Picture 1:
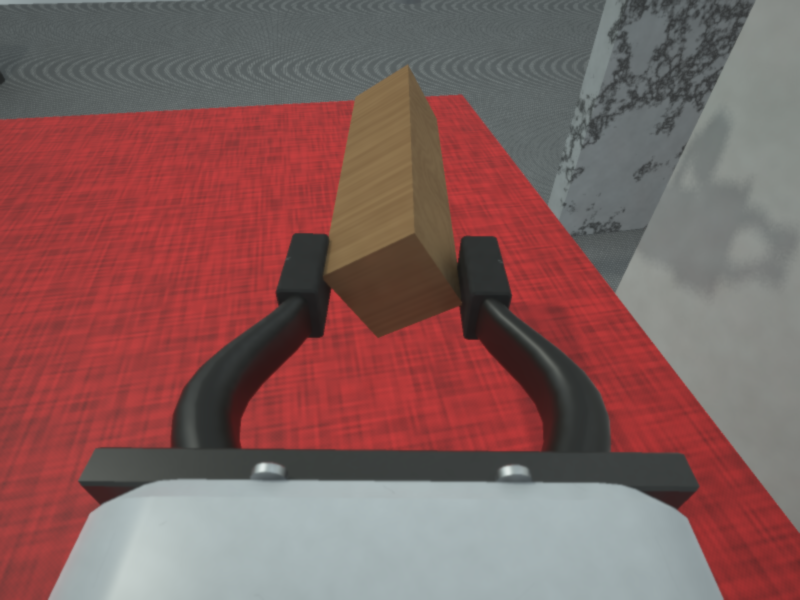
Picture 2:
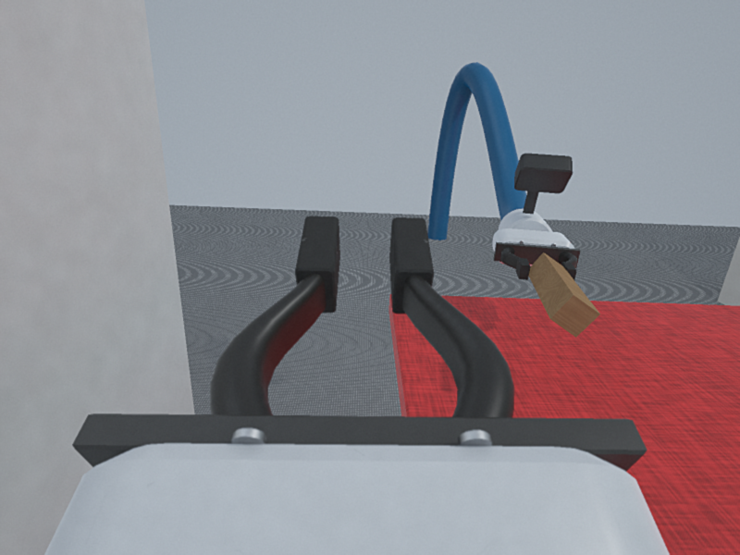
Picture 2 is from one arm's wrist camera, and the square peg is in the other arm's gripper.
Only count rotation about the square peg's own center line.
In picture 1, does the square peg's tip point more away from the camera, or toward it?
away

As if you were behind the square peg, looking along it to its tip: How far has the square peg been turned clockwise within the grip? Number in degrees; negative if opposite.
-31.3

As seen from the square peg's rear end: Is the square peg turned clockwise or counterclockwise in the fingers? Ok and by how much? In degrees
31.3° counterclockwise

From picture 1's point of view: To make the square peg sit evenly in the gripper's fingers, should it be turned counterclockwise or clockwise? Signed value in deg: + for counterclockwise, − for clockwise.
-31.3

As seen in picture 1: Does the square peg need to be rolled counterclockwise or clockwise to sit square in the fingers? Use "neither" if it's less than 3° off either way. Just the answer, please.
clockwise
